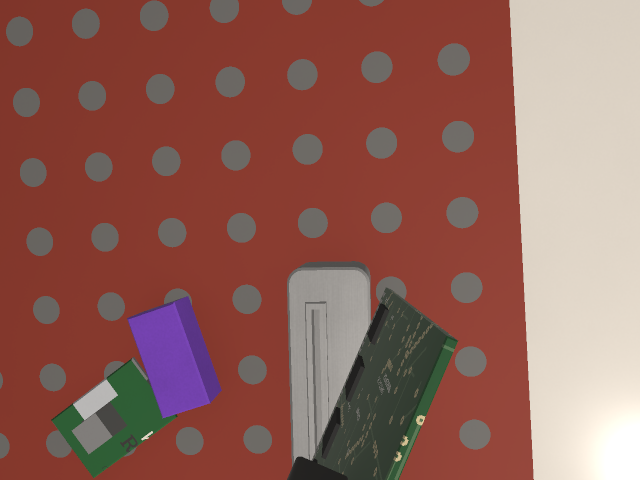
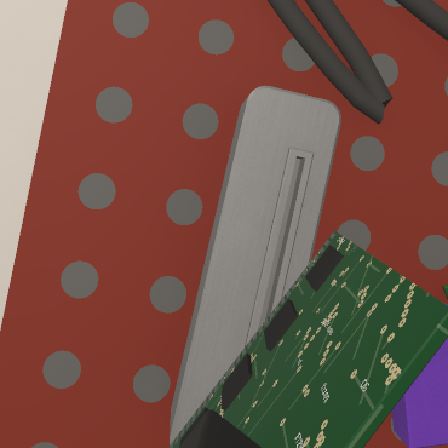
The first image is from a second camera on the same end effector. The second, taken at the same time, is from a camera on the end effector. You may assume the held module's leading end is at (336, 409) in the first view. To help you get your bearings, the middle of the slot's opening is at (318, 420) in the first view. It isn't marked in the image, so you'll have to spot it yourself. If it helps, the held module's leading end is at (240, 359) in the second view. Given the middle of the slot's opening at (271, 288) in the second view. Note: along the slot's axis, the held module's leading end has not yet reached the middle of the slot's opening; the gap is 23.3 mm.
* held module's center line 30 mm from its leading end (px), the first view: (337, 460)
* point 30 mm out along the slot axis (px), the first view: (304, 470)
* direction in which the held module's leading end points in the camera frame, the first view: [0.01, 0.01, 1.00]
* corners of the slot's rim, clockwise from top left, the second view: (295, 158), (305, 160), (246, 423), (237, 421)
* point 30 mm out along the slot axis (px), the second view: (294, 314)
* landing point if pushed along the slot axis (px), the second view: (230, 332)
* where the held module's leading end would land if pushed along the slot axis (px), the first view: (342, 379)
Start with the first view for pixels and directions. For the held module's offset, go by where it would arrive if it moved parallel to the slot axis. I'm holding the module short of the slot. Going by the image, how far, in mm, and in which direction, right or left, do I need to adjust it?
4.5 mm, left
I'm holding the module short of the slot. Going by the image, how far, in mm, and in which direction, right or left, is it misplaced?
4.5 mm, right
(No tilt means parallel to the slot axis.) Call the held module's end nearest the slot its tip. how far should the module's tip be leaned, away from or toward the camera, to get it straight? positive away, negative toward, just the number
-4°
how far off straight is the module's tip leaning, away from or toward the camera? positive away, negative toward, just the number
+4°
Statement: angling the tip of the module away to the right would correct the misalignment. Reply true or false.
true
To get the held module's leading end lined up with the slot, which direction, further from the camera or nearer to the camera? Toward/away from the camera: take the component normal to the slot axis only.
further
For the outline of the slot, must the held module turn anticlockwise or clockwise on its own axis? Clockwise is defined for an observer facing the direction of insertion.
anticlockwise
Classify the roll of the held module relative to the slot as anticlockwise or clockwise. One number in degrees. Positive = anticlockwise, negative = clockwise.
-24
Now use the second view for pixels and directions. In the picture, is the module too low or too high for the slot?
It's too low in the picture.
